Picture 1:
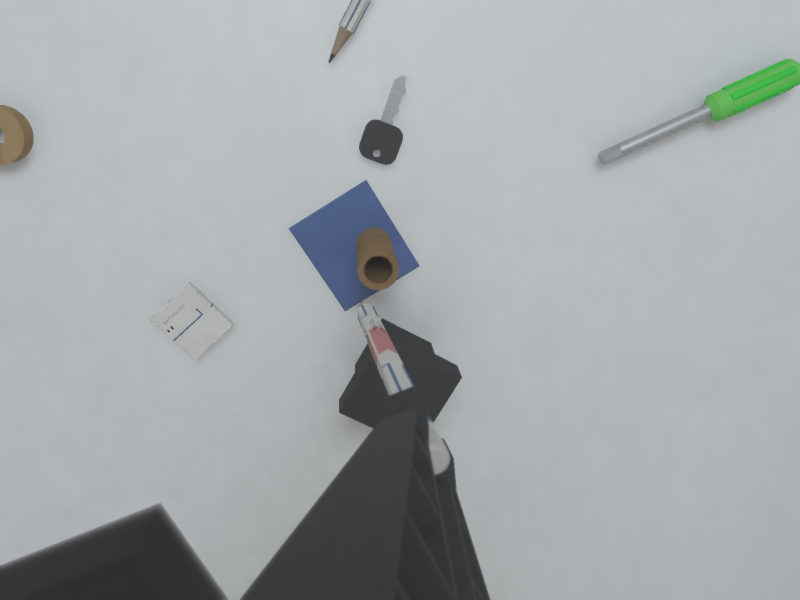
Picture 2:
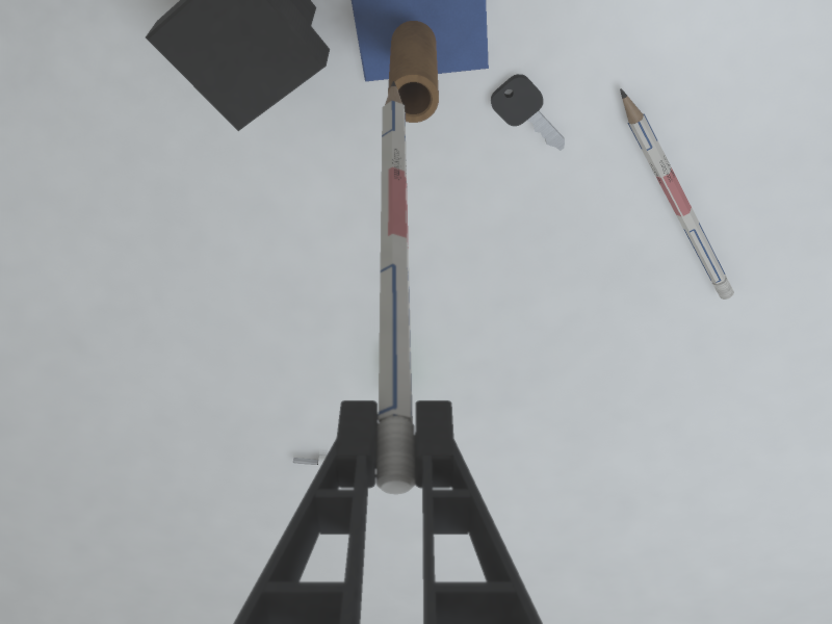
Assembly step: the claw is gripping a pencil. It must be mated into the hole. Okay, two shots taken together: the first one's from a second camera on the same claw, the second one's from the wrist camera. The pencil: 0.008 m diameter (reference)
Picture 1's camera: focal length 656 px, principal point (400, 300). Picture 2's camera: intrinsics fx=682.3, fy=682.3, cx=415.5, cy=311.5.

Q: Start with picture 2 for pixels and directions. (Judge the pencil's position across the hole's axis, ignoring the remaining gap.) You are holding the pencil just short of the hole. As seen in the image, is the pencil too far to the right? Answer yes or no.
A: No
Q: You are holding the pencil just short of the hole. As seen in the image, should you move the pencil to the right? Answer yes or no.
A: Yes
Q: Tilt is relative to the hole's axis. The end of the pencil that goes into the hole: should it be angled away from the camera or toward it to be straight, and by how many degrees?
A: Away from the camera, 6°
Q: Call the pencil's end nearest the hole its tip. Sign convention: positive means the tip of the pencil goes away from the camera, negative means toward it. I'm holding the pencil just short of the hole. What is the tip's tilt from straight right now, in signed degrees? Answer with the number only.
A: -6
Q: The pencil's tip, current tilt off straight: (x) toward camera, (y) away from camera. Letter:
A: x
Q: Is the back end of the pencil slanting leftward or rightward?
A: It slants rightward.
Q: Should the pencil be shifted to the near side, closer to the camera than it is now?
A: No
